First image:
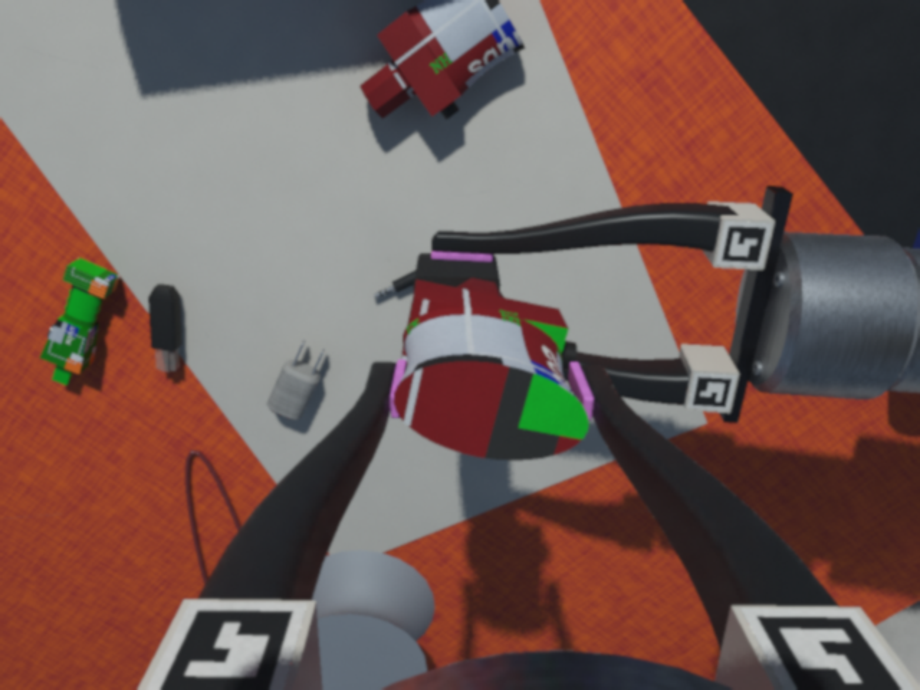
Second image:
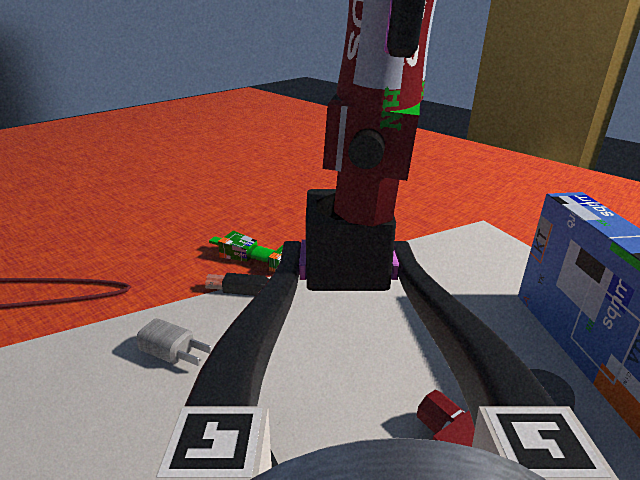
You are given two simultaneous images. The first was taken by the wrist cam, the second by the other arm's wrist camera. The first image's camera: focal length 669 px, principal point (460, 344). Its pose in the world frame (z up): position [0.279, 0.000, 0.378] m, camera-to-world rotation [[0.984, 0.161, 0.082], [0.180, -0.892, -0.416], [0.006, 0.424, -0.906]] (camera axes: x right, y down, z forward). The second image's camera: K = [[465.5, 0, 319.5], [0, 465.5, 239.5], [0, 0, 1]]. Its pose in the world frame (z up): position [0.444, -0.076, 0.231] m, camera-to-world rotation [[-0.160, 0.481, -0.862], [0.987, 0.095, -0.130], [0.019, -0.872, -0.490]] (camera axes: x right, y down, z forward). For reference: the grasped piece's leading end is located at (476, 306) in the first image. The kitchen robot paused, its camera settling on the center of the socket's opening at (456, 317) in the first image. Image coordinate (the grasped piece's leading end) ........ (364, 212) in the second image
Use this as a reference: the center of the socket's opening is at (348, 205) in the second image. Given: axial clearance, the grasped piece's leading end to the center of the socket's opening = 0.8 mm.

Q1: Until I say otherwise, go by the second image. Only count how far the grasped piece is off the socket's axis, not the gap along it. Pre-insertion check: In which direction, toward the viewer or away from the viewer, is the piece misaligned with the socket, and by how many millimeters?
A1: Toward the viewer, 6 mm

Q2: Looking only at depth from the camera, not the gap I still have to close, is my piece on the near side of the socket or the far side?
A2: It's on the near side.
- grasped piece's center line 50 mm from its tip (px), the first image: (485, 364)
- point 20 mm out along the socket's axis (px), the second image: (350, 150)
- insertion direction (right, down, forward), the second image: [0.00, 0.87, 0.49]
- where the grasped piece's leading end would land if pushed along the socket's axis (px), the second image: (364, 214)
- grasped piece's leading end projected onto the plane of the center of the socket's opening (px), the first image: (476, 305)
